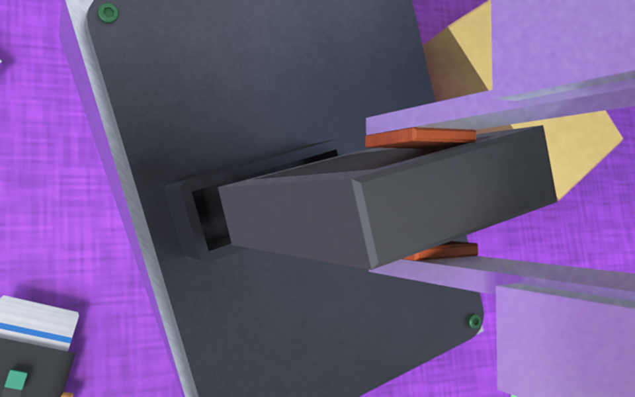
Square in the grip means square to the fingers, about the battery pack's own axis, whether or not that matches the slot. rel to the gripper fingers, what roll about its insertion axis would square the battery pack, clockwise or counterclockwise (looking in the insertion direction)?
clockwise

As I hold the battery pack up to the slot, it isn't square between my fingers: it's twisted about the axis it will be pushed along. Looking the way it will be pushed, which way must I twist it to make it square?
Clockwise

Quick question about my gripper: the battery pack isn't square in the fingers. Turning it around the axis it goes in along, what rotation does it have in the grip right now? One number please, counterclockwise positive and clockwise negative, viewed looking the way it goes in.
13°

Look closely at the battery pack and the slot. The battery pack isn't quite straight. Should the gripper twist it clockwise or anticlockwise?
anticlockwise

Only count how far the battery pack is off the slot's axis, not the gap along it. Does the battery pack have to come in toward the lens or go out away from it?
in

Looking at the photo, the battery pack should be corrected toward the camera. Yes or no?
Yes
